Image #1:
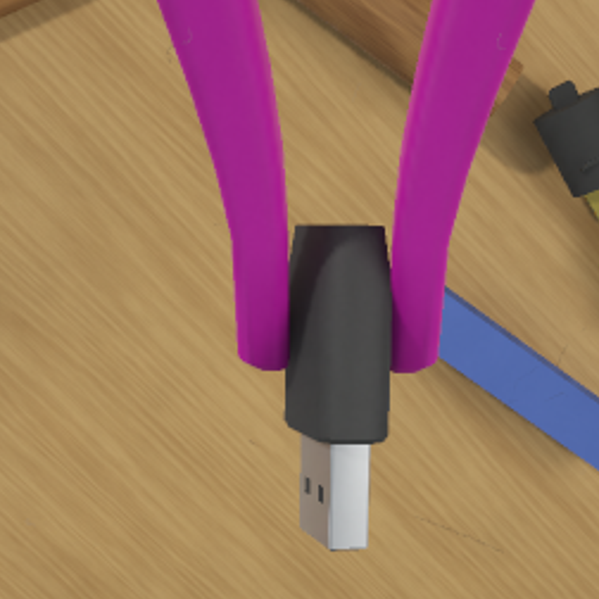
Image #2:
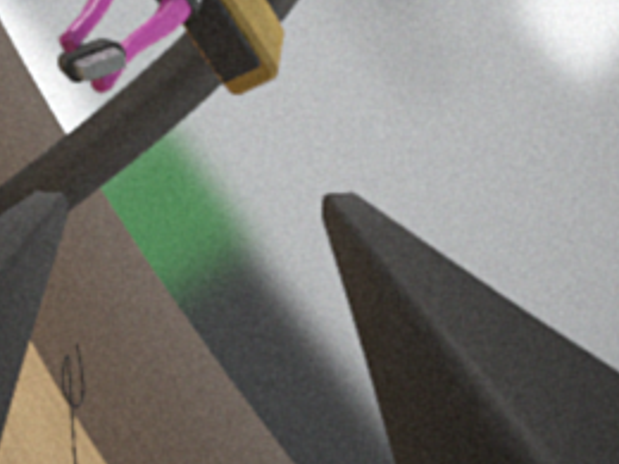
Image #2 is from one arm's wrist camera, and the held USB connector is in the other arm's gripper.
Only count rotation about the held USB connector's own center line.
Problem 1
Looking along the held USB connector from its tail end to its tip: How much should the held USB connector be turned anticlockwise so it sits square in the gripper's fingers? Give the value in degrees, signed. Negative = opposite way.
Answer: -18
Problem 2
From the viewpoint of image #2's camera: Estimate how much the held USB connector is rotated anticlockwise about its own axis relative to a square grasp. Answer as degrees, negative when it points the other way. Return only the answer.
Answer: -18
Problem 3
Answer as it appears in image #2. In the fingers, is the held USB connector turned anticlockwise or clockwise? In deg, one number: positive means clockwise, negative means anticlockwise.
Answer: +18
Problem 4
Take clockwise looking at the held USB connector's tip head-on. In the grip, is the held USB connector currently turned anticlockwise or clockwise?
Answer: Clockwise
